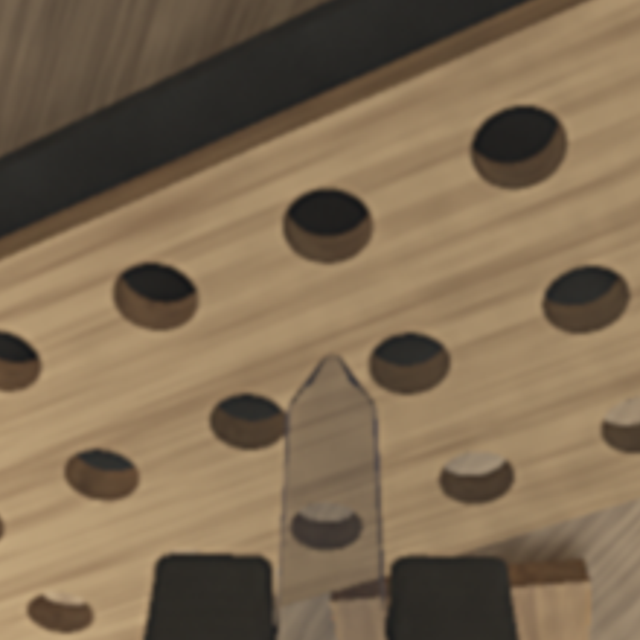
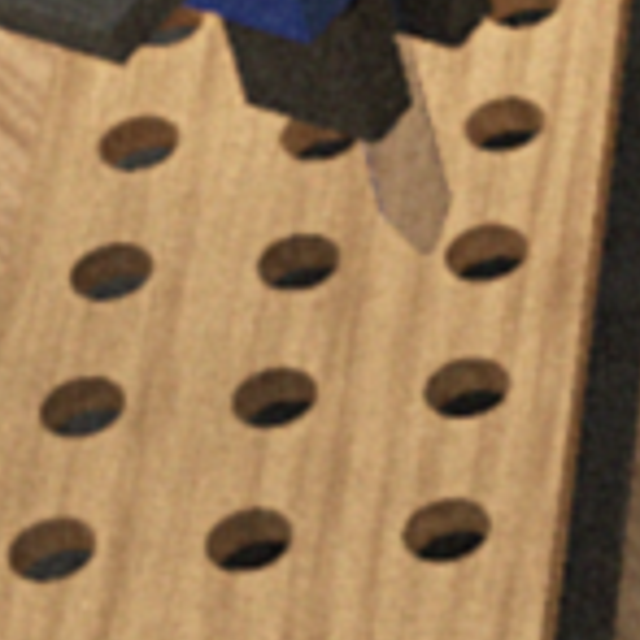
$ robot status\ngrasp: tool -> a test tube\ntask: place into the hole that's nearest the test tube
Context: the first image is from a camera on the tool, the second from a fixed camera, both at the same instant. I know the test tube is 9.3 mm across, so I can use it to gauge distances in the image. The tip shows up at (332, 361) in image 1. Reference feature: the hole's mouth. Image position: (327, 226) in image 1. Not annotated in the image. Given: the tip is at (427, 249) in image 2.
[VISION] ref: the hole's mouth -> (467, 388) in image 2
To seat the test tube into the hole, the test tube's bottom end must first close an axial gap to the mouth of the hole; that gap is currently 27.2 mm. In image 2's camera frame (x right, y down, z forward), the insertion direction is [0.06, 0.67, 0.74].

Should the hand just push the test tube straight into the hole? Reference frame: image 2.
Yes. It's lined up and straight, so slide it straight in.
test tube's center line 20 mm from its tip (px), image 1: (331, 500)
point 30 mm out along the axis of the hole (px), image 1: (325, 380)
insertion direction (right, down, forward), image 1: [0.01, -0.60, 0.80]
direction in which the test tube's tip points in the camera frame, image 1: [0.01, -0.60, 0.80]
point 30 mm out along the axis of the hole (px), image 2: (424, 230)
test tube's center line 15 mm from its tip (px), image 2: (405, 166)
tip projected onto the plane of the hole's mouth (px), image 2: (466, 392)
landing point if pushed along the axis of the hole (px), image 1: (332, 225)

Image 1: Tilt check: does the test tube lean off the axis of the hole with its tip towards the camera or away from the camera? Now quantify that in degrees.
0°
